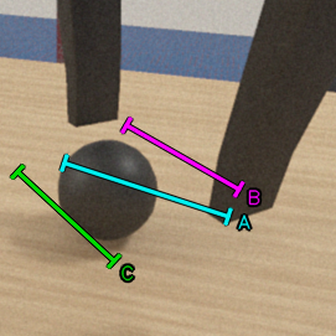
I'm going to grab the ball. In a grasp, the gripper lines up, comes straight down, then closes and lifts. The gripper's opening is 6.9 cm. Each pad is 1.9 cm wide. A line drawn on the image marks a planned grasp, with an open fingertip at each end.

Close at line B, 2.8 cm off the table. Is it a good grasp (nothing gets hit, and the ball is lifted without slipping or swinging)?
No
